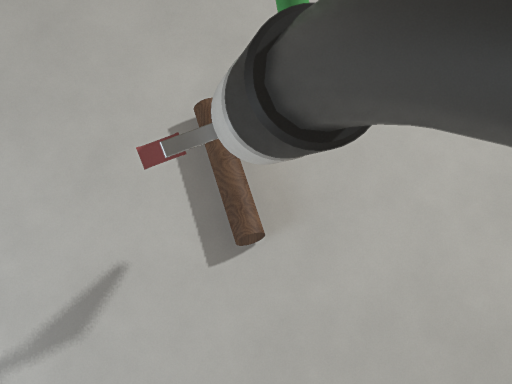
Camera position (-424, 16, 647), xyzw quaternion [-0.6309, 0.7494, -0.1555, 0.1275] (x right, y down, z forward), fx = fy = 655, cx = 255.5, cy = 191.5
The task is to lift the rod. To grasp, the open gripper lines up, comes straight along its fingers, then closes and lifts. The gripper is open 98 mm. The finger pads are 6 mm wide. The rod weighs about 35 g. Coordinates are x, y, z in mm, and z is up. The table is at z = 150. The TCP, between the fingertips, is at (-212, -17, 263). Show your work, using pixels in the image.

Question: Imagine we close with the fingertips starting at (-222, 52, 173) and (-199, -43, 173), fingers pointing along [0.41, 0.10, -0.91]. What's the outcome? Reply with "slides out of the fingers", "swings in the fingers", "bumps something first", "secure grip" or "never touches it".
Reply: Open fingertips: (162, 203) and (277, 159)
Their height above the table: 23 mm
Way in: clear.
The fingers overlap it by 3 mm from their tips.
They meet a corner or a slope.
That's too steep for friction to hold.
Answer: slides out of the fingers
